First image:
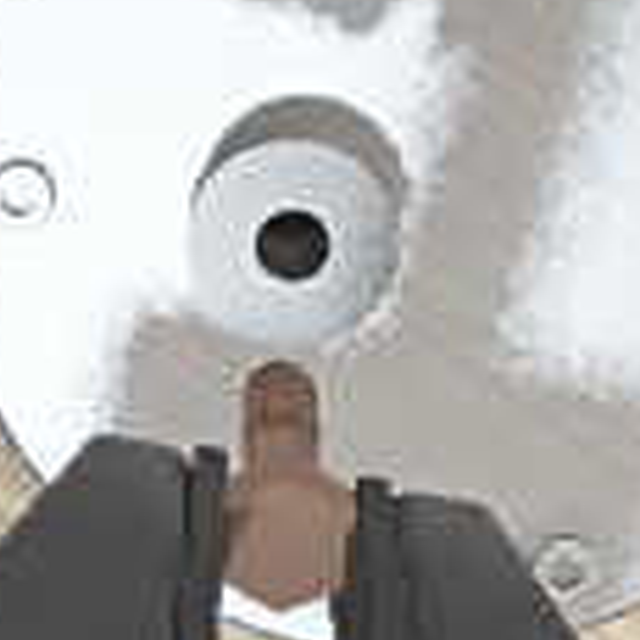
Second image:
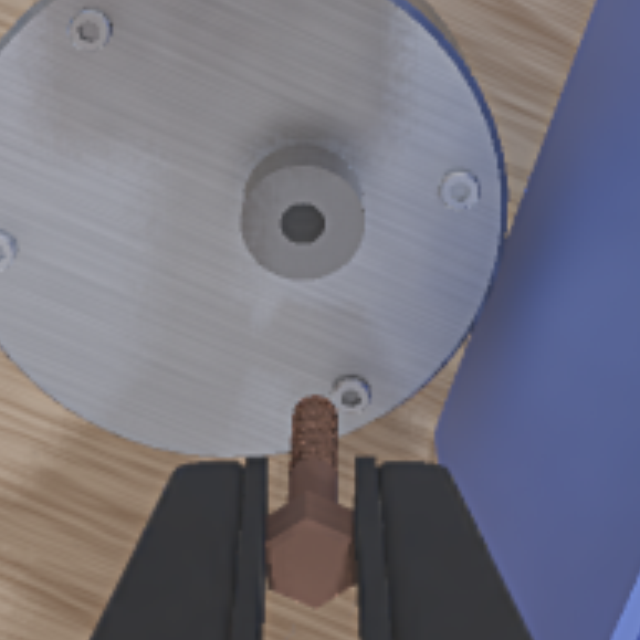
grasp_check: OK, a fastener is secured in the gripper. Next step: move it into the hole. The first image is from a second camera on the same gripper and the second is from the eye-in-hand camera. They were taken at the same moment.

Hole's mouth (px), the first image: x=292, y=245
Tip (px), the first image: x=279, y=392
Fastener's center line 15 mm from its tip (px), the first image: x=283, y=489
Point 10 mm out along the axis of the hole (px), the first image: x=293, y=281
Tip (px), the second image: x=315, y=414
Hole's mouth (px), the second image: x=302, y=223
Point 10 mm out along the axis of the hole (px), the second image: x=302, y=256
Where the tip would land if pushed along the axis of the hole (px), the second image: x=314, y=235
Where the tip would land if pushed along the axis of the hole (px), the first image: x=277, y=220
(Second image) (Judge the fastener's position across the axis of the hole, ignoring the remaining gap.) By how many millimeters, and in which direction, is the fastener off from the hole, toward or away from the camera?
1.9 mm away from the camera
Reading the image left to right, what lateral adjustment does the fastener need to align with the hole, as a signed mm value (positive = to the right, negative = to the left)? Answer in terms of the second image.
-1.7 mm
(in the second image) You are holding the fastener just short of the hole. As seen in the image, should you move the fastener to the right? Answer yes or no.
No
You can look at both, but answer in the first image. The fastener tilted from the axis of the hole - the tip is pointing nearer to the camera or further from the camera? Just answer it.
Nearer
